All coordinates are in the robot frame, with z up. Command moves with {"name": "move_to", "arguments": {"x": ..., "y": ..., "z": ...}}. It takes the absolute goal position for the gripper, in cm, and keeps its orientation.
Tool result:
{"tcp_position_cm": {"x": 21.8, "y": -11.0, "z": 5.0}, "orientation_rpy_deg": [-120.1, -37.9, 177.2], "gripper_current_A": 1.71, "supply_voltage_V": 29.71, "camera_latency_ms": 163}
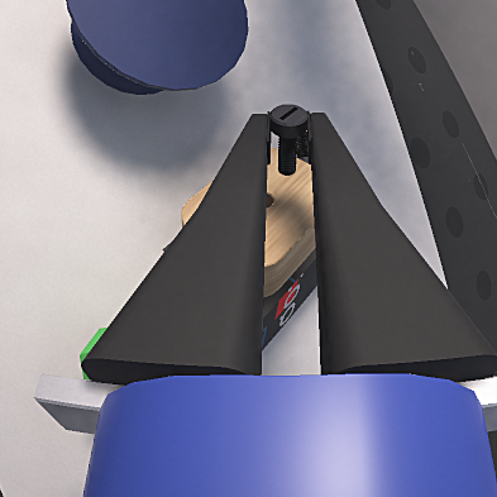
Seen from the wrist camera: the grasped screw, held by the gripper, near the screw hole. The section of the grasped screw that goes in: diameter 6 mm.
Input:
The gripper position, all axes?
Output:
{"x": 21.8, "y": -11.0, "z": 5.0}
